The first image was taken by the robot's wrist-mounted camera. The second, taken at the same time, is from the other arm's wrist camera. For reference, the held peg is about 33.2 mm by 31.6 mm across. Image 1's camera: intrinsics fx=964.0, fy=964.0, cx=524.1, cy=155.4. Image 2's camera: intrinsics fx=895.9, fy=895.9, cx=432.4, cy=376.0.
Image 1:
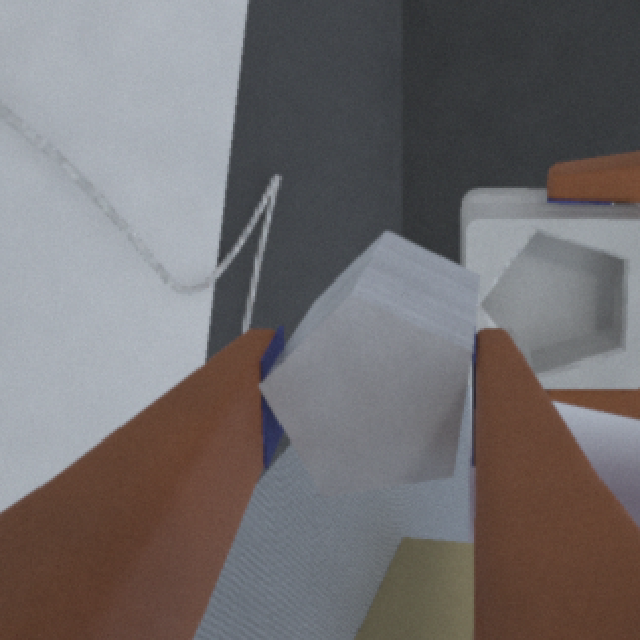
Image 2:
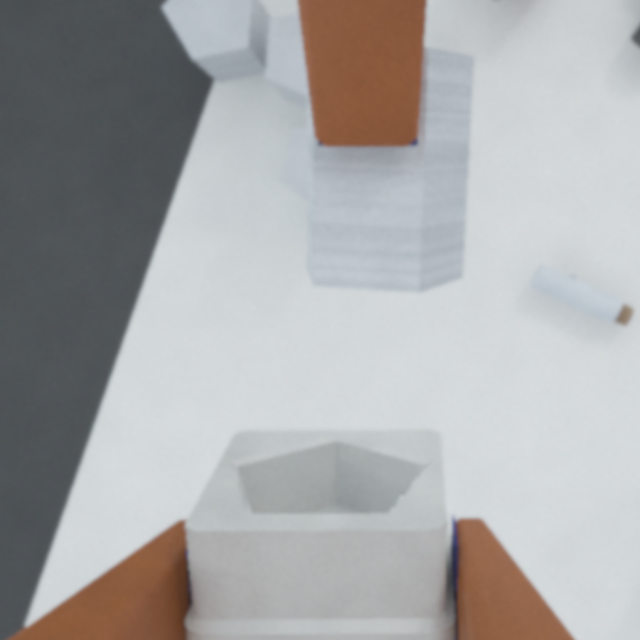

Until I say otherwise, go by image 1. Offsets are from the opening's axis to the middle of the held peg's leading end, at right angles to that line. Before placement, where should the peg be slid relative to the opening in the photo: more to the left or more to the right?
It should be slid more to the right.
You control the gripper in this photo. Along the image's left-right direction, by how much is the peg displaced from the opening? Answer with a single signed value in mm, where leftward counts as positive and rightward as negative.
+33.5 mm
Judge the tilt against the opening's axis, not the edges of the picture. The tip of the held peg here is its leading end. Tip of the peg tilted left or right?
Right
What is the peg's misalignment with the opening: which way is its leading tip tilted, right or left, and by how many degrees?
Right, 2 degrees
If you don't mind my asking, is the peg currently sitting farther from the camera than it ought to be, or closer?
closer
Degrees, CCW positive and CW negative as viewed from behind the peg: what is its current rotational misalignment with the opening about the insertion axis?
-8°
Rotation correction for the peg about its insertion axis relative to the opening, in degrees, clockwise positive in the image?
-8
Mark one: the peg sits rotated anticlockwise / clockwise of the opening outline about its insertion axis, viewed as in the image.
clockwise
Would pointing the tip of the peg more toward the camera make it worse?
No
